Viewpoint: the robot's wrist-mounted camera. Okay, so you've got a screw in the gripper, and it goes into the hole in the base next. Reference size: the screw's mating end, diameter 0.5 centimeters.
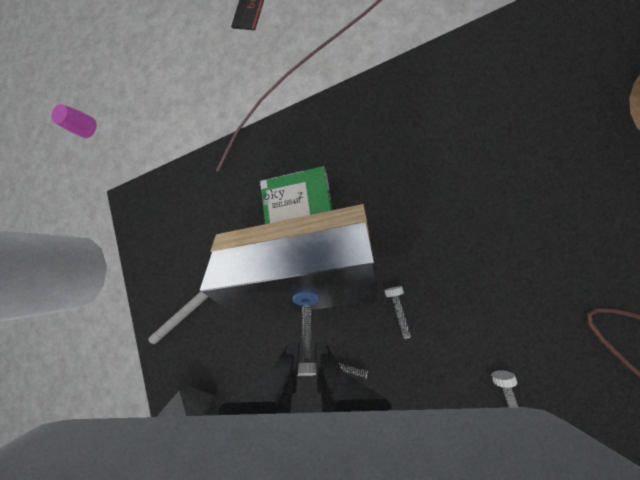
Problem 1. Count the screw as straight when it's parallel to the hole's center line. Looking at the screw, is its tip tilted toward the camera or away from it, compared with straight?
toward

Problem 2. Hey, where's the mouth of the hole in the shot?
[305, 300]

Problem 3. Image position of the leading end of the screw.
[306, 306]

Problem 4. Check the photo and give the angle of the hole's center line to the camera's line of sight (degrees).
65°

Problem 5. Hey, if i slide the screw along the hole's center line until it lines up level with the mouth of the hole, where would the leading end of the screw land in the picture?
[306, 300]

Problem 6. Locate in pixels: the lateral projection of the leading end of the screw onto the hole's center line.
[305, 307]

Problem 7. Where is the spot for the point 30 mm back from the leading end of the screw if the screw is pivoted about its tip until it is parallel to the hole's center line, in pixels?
[306, 366]
